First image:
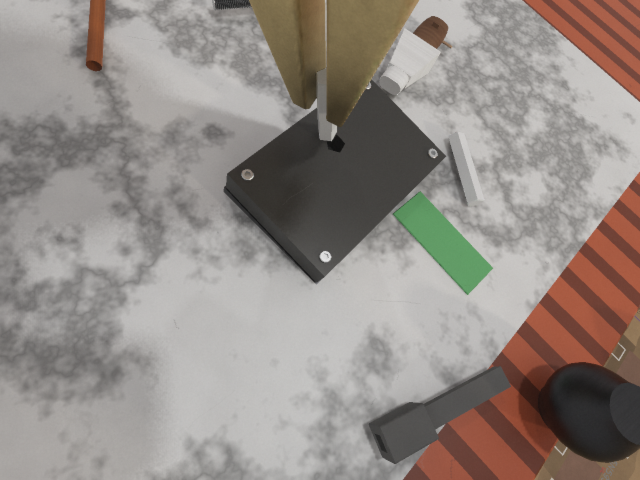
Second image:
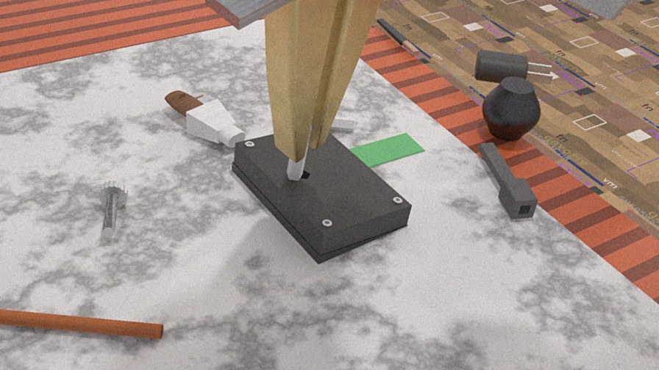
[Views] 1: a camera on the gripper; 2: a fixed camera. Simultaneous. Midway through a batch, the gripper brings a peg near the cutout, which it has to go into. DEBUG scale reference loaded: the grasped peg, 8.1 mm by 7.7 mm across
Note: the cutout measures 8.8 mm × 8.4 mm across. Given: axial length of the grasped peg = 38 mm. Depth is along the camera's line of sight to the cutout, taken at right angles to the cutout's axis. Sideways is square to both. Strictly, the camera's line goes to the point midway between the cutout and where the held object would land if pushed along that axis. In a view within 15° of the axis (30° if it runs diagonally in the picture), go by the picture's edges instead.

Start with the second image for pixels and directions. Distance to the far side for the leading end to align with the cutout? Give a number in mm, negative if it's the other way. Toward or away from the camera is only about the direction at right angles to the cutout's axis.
3.5
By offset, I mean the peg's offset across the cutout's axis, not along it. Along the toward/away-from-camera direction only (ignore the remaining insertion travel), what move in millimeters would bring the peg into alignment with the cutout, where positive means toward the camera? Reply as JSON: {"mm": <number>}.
{"mm": -3.5}
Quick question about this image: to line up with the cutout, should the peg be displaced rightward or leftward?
It should be displaced rightward.
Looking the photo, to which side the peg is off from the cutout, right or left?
Left
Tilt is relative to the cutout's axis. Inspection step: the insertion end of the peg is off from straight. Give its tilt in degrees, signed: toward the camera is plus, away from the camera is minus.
-16°
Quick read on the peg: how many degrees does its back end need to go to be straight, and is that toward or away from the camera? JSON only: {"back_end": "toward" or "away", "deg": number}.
{"back_end": "away", "deg": 16}
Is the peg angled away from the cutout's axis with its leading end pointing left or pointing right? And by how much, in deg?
2° left
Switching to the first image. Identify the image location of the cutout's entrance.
(335, 143)
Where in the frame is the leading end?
(327, 133)
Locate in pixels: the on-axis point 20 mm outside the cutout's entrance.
(350, 116)
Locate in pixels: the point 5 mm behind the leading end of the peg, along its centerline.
(327, 127)
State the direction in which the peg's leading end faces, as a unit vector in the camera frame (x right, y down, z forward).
[0.02, 0.23, 0.97]
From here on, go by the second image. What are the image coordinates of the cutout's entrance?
(302, 174)
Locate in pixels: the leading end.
(294, 175)
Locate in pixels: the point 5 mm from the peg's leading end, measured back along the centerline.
(295, 169)
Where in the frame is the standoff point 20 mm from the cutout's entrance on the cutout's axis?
(307, 142)
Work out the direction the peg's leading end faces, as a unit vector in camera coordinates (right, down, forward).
[-0.16, 0.60, 0.78]
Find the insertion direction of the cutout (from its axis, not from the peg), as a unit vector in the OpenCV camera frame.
[-0.15, 0.80, 0.58]
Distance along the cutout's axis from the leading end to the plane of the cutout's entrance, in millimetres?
1.0 mm
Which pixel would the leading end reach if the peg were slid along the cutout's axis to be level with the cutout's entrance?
(294, 177)
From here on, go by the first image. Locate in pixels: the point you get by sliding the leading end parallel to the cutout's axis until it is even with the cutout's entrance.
(326, 135)
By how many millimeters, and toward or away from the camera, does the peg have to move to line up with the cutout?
1.5 mm toward the camera.
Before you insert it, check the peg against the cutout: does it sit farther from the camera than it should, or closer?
Farther
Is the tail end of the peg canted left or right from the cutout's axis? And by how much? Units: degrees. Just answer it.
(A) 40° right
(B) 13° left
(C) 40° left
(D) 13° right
B
